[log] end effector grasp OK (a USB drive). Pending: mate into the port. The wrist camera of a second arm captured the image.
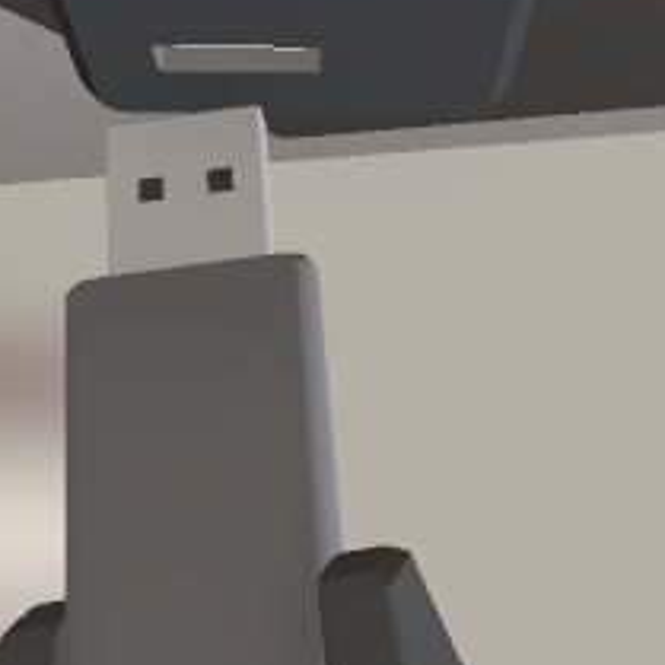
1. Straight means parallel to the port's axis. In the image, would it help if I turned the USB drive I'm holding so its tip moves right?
Yes
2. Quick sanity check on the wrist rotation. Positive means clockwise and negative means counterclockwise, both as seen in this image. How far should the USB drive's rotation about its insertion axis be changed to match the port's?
4°
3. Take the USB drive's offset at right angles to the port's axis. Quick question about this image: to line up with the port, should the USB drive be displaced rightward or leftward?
It should be displaced rightward.
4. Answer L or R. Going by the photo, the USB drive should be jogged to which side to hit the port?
R
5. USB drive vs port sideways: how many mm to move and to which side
3.6 mm, right
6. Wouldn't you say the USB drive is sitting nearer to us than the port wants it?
No
